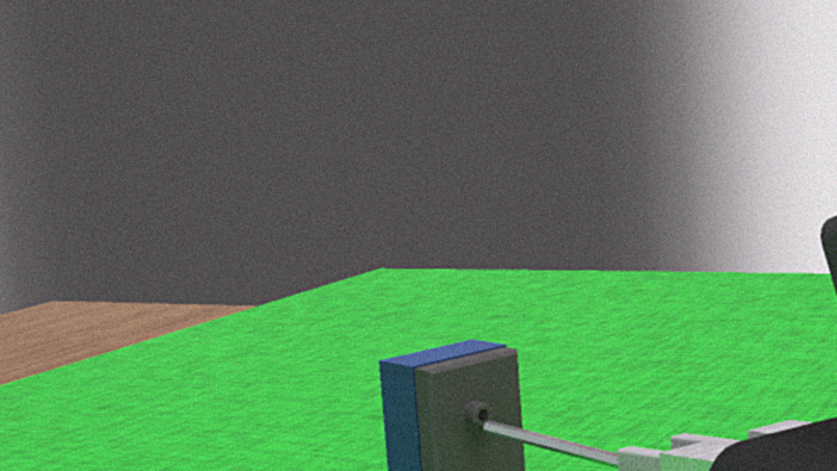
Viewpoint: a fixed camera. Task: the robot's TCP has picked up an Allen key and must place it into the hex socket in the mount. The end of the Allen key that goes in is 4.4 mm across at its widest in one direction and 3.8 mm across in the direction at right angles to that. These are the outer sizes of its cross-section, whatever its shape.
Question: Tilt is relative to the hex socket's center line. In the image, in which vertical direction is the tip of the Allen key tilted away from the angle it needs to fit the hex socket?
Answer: Up
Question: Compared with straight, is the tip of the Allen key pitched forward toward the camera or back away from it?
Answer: The tip is pitched forward toward the camera.
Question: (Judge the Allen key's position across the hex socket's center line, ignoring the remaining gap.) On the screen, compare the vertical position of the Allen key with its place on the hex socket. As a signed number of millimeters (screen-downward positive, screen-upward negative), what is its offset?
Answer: +3 mm
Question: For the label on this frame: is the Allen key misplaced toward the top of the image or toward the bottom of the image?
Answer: Bottom
